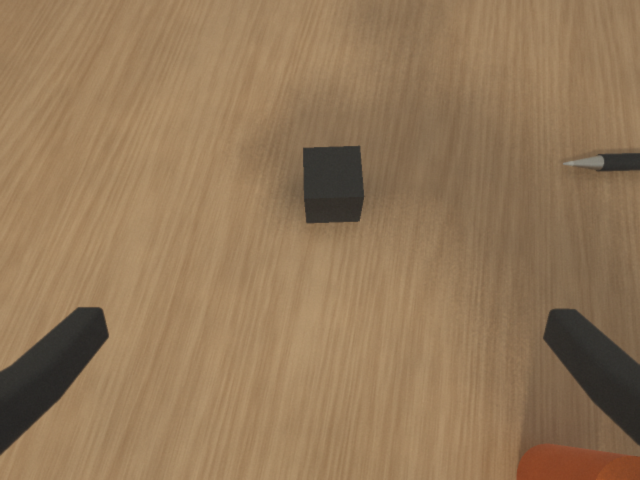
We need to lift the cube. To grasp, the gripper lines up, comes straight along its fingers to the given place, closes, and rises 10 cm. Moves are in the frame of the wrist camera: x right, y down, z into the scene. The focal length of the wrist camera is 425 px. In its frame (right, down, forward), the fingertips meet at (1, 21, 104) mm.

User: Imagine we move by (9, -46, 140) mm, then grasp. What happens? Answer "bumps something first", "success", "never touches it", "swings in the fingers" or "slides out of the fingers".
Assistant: success
